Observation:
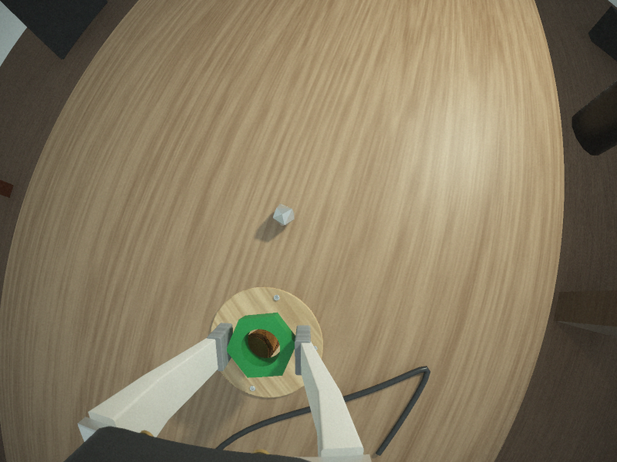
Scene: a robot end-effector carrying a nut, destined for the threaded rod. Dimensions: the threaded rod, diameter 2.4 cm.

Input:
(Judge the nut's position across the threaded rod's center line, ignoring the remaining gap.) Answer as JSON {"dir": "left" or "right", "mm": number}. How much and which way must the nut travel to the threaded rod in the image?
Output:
{"dir": "left", "mm": 9}
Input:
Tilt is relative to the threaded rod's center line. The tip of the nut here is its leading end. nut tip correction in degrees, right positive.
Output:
3
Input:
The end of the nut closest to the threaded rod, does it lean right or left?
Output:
It leans left.
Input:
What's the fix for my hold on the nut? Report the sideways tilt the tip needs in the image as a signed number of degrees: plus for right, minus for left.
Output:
3°
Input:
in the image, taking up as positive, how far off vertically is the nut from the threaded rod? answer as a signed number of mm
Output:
+9 mm
